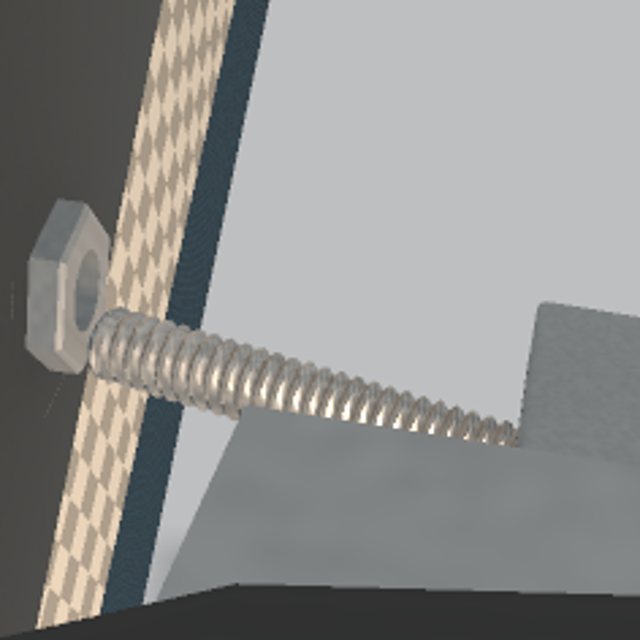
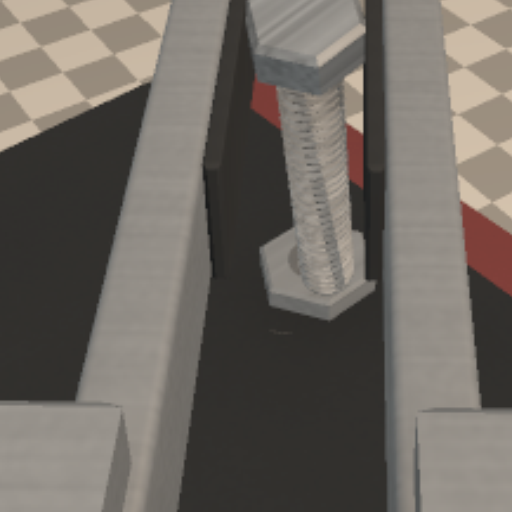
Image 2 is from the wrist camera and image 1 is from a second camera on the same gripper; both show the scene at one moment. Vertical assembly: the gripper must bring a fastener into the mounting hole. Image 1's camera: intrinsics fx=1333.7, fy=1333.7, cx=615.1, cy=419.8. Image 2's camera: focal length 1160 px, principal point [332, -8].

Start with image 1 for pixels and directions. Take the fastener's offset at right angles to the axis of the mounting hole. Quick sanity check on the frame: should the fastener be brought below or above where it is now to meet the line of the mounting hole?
Above

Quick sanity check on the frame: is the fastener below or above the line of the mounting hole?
Below

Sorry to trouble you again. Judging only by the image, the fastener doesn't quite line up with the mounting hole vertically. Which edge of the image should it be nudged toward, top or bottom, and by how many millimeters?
Top, 4 mm

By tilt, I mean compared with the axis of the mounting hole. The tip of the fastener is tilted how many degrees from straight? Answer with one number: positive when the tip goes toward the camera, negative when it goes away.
-16.2°

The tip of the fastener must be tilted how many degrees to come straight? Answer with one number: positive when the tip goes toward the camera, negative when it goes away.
+16.2°

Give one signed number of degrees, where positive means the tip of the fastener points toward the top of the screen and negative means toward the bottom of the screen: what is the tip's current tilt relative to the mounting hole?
8.0

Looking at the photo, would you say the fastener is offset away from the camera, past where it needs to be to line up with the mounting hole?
No

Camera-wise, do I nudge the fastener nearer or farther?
farther
